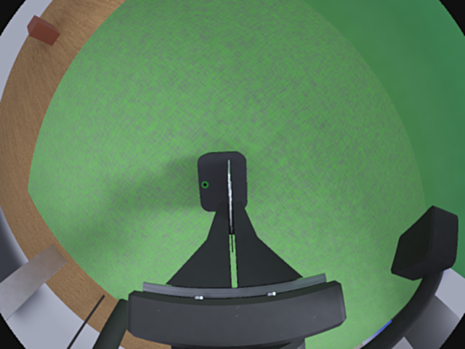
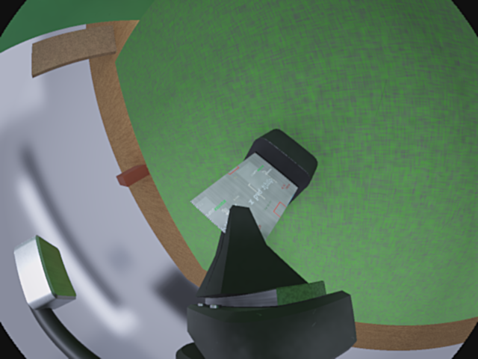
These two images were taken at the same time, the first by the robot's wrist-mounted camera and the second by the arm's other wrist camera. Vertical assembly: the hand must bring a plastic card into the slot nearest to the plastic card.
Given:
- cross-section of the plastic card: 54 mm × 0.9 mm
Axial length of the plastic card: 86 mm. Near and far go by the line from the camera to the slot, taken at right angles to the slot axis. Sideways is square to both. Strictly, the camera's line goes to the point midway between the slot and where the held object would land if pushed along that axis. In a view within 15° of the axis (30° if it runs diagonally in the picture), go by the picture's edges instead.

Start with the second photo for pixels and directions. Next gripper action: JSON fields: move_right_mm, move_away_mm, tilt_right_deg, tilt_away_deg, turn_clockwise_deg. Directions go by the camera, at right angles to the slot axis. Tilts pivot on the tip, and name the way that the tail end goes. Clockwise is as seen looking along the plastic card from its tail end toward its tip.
{"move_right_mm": 0.0, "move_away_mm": 0.0, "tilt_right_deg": 0, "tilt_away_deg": 0, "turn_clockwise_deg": 0}
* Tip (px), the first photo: (230, 184)
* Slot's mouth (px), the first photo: (230, 183)
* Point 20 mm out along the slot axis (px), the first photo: (230, 188)
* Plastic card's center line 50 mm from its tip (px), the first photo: (230, 198)
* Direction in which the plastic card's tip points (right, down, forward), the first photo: [-0.02, -0.18, 0.98]
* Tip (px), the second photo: (276, 170)
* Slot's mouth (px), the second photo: (276, 169)
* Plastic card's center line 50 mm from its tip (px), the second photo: (250, 198)
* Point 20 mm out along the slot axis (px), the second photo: (268, 178)
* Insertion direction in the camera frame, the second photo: [0.56, -0.46, 0.69]
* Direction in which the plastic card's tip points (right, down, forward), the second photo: [0.55, -0.47, 0.69]
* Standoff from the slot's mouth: 1.7 mm
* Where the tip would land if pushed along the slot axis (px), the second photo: (276, 169)
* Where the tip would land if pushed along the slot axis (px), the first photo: (230, 183)
